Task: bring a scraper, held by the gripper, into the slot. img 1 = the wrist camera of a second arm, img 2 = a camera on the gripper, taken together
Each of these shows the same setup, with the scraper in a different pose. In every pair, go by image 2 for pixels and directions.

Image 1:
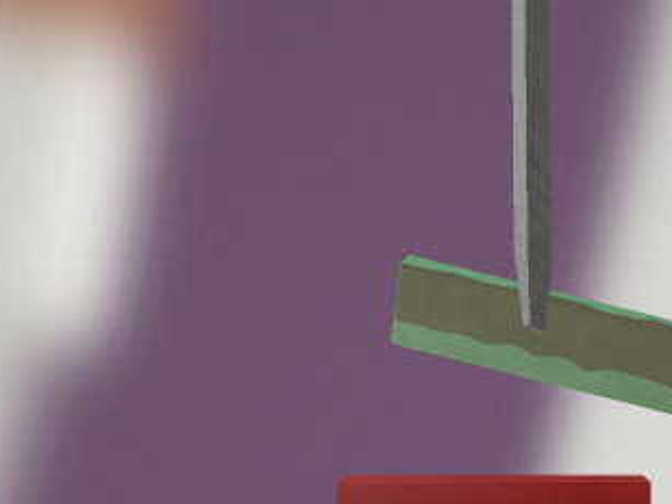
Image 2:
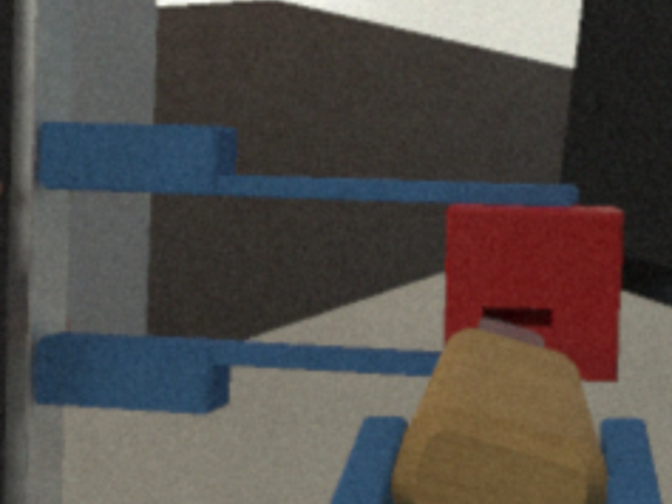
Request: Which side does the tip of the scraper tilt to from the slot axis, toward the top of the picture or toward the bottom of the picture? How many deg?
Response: 0 deg

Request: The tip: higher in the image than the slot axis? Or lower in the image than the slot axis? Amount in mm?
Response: 0.0 mm

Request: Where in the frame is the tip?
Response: (511, 327)

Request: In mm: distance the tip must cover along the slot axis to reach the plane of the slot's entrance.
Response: 17.5 mm

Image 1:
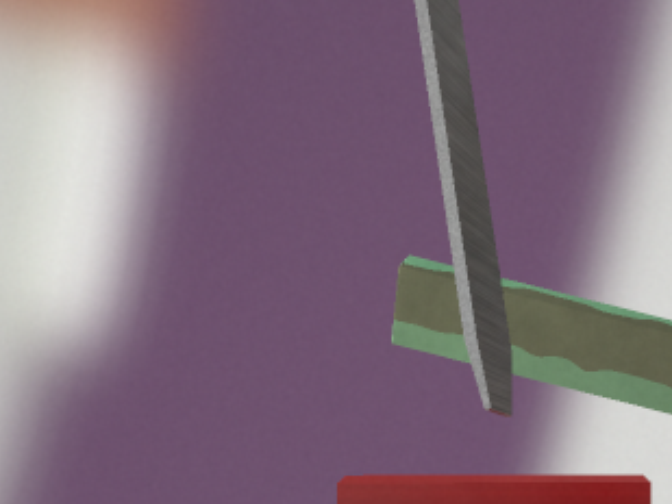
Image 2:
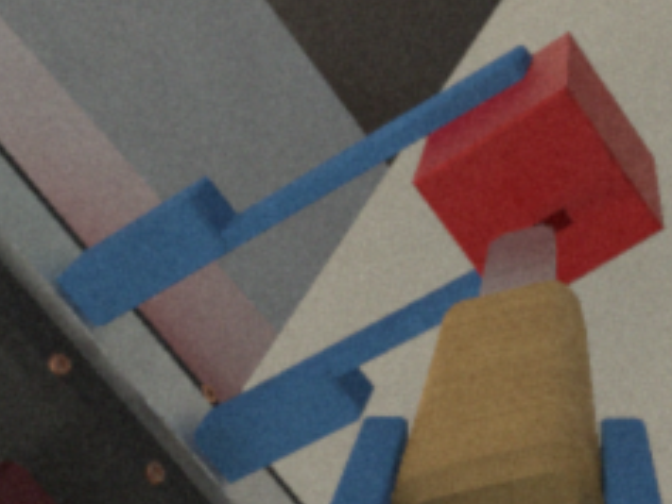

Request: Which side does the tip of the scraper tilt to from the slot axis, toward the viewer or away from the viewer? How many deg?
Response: Away, 11 deg

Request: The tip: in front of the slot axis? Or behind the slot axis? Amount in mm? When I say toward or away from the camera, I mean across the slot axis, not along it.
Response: In front, 3.2 mm

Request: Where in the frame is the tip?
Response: (523, 231)

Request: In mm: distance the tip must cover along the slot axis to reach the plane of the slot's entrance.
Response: 7.5 mm

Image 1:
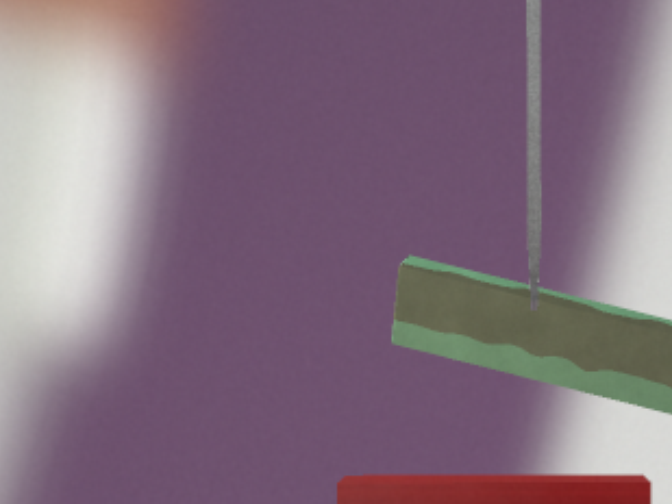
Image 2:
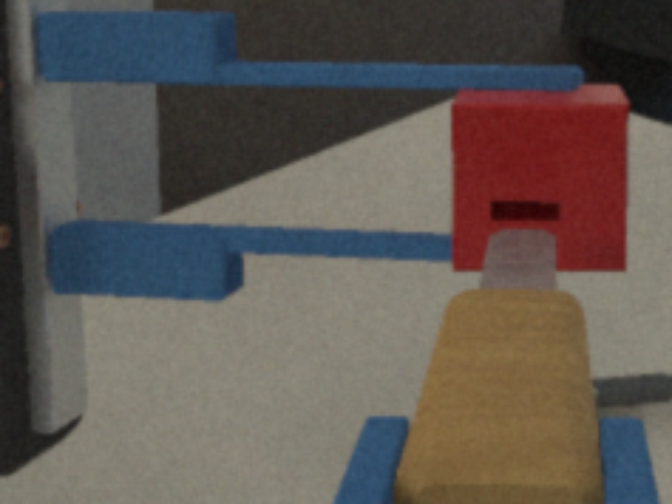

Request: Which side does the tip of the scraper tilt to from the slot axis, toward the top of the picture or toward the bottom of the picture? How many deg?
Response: 0 deg

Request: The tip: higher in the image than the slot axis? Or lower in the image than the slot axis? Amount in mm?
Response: 0.0 mm

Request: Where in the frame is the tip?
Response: (523, 231)

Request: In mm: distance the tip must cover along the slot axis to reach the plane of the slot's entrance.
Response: 20.4 mm
